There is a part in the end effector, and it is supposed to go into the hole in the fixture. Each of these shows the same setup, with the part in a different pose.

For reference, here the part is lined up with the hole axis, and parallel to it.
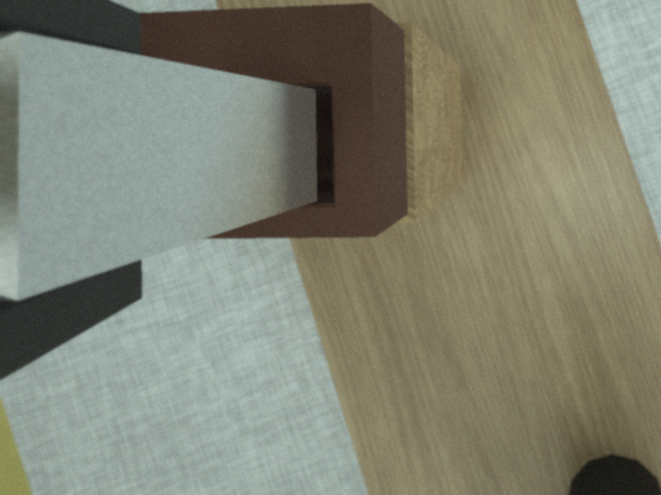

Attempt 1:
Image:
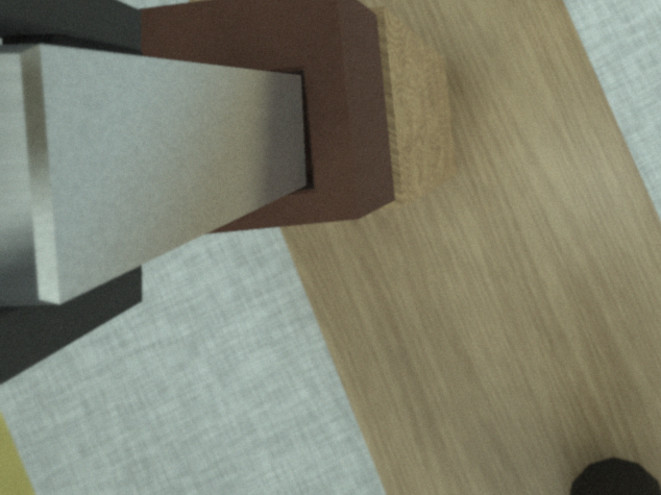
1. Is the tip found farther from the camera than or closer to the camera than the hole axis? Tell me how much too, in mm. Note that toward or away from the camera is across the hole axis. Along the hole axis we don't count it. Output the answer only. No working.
1.8 mm closer

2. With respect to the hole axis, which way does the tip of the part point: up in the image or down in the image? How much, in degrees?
4° up

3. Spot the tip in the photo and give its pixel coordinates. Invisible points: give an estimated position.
x=249, y=131

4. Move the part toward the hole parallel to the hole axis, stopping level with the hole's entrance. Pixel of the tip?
x=255, y=131
